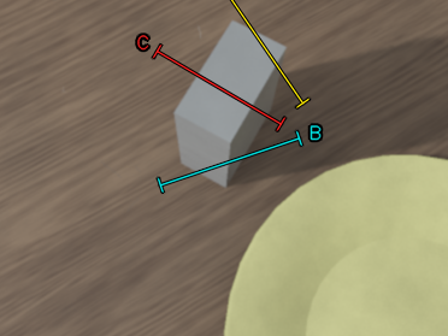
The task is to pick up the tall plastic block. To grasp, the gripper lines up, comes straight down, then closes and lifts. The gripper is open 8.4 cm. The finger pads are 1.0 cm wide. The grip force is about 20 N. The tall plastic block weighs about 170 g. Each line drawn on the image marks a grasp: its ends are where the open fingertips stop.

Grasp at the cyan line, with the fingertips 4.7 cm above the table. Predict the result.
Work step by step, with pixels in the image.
Open fingertips: (160, 185) and (299, 138)
Way in: clear.
The fingers overlap it by 4.3 cm from their tips.
They meet a corner or a slope.
That's too steep for friction to hold.
Answer: It slips out as the fingers close.
